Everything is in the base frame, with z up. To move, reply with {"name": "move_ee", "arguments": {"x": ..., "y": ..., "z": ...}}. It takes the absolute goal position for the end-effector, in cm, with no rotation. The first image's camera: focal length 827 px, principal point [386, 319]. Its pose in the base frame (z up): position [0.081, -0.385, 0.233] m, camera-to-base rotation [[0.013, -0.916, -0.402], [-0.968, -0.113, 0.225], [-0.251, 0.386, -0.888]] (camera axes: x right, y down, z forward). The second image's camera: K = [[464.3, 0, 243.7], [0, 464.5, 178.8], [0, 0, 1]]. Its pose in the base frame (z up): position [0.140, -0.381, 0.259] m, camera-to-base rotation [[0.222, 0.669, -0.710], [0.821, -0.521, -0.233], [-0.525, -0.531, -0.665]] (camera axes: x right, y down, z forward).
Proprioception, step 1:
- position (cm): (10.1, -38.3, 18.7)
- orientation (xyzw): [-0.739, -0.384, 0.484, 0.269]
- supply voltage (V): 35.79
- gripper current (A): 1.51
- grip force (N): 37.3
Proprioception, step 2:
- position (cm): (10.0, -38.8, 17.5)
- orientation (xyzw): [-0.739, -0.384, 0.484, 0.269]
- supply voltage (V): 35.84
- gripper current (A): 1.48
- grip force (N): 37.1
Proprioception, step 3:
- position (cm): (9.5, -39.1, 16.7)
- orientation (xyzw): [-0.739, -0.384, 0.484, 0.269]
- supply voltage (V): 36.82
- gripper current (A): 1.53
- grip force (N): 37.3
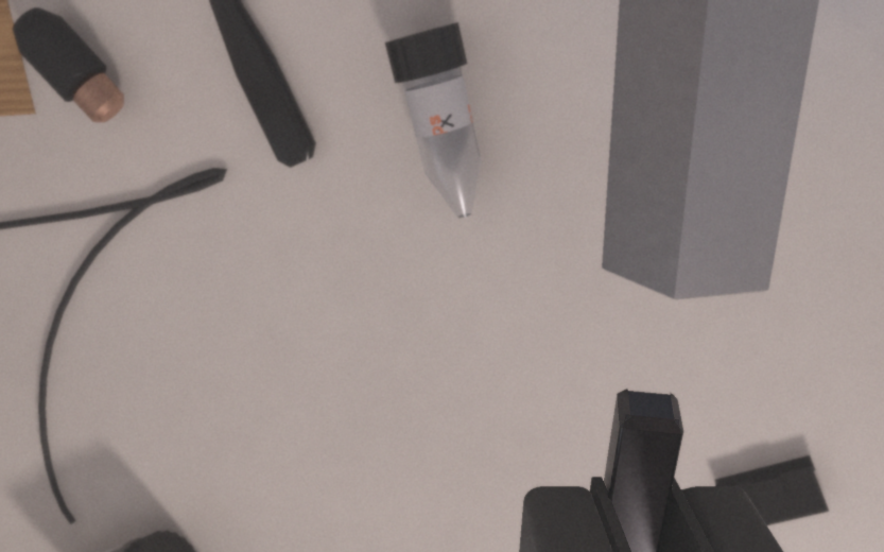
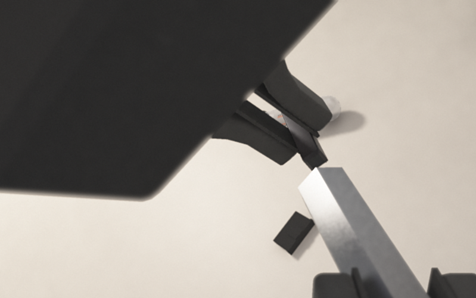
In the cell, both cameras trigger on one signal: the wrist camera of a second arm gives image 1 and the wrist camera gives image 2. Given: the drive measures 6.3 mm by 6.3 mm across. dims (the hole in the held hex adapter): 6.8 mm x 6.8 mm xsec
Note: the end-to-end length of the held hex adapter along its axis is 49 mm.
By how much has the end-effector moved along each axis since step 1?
(-0.6, -0.8, -2.0)

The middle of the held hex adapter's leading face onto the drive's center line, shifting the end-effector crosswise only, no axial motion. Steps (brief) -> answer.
Now at (9.5, -39.1, 16.7)
Move by (0.1, 0.0, -0.8)
x: 9.5 + 0.1 = 9.6
y: -39.1 + 0.0 = -39.1
z: 16.7 - 0.8 = 15.9
Final answer: {"name": "move_ee", "arguments": {"x": 9.6, "y": -39.1, "z": 15.9}}
